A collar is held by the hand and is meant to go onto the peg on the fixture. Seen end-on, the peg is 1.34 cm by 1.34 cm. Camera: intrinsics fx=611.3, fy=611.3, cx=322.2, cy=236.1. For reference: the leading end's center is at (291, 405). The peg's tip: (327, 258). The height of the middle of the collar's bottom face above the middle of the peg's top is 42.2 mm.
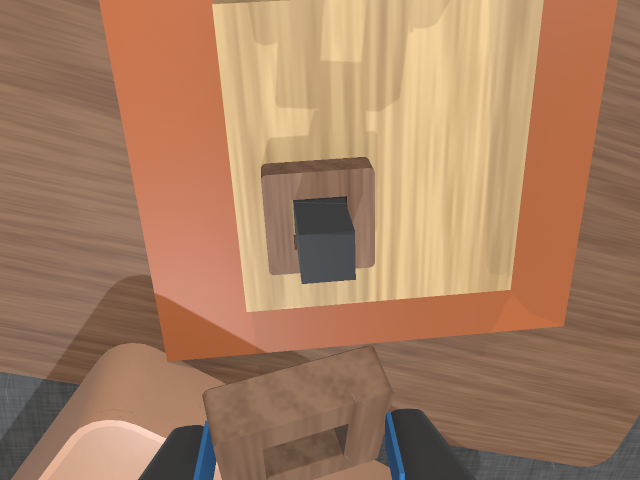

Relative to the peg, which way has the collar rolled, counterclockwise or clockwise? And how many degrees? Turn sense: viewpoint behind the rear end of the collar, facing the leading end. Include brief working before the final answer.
Across its leading end, its midline runs from (210, 428) to (366, 383)
Matched to the peg, that would run from (210, 427) to (366, 383)
So it's rolled about 1° counterclockwise
Final answer: counterclockwise, 1 degree

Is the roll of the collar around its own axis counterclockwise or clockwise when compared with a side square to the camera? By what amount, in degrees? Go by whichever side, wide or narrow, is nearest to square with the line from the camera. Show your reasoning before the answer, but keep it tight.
Across its leading end, its midline runs from (210, 428) to (366, 383)
Square to the camera, that would run from (212, 432) to (367, 378)
So it's rolled about 7° clockwise
Final answer: clockwise, 7 degrees

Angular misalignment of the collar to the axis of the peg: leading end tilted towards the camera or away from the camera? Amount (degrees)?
towards, 25 degrees

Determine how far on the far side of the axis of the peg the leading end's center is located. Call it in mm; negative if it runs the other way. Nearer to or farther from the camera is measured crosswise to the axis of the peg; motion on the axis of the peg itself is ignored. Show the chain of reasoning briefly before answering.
Leading end at (291, 405), peg at (327, 258)
Gap along the axis ≈ 42.2 mm
Pushed straight on, it lands at (282, 286)
Its miss has a component of 22.2 px away from the camera
Scale that way ≈ 3.57 px/mm
Offset = 22.2 / 3.57 = 6.2 mm
Final answer: 6.2

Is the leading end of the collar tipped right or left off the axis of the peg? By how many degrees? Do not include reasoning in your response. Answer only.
left, 11 degrees

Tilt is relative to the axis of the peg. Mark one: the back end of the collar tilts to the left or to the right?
right

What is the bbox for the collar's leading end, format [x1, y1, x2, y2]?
[200, 342, 374, 459]

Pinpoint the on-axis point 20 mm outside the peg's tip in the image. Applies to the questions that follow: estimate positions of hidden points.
(337, 302)

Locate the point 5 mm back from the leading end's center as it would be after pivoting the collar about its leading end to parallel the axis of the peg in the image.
(292, 424)
